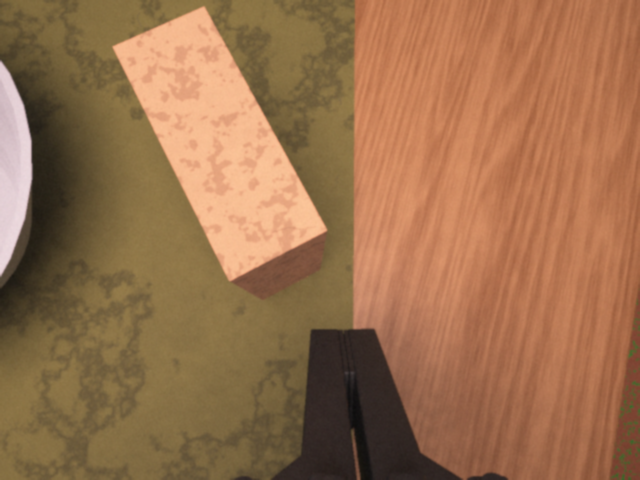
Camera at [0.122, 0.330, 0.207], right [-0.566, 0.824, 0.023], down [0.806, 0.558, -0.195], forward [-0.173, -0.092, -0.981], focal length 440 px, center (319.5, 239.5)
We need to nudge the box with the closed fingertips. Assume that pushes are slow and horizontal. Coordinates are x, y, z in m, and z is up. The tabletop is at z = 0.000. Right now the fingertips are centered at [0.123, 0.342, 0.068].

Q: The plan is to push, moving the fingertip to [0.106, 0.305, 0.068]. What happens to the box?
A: It slides along with almost no turn.

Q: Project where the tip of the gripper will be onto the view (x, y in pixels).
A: [275, 239]
